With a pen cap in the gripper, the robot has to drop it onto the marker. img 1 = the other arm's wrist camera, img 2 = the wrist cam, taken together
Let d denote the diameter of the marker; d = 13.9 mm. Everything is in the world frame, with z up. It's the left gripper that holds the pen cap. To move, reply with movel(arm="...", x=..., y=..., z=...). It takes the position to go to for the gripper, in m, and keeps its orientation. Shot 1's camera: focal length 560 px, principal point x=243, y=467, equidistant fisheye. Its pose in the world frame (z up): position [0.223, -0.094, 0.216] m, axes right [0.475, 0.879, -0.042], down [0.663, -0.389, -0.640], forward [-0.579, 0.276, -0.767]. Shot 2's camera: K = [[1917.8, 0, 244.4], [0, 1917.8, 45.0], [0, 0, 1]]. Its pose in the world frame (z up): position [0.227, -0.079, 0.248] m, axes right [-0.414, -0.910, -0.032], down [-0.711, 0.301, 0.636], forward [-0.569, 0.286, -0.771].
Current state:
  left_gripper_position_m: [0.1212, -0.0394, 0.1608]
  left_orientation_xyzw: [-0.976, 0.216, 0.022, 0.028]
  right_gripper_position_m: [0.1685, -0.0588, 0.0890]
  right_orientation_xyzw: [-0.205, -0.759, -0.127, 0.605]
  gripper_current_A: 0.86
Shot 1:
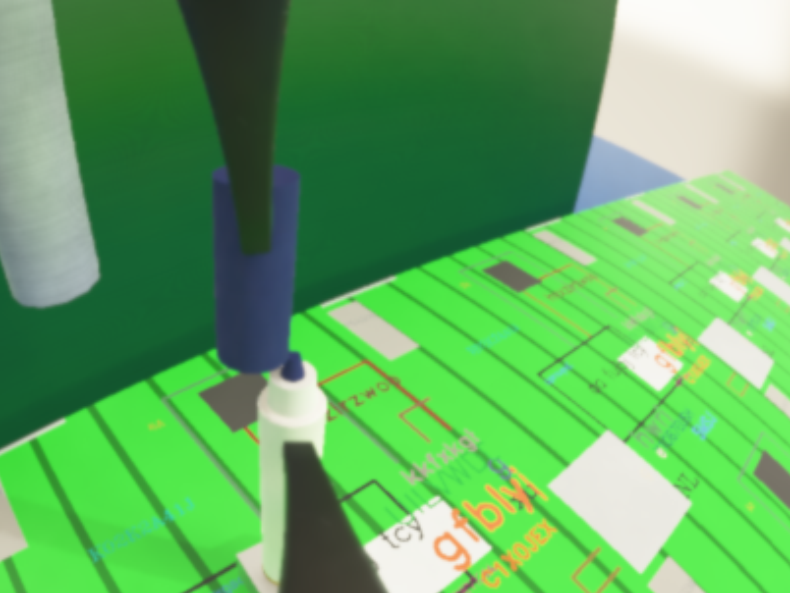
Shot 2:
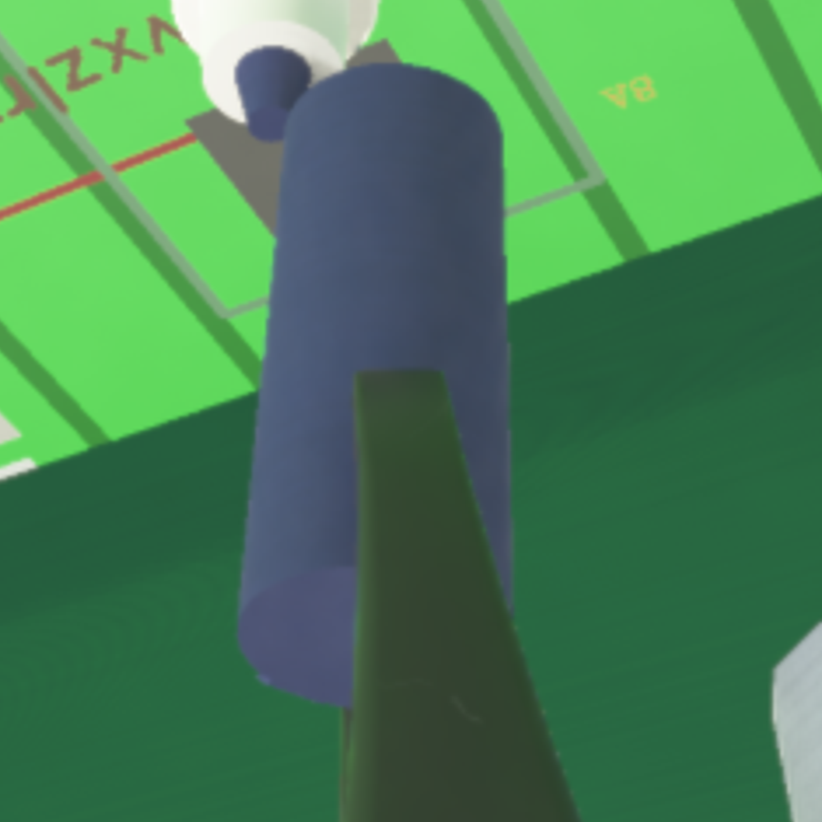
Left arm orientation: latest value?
[-0.976, 0.216, 0.022, 0.028]
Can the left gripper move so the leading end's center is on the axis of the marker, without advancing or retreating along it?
movel(arm="left", x=0.1257, y=-0.0300, z=0.1608)
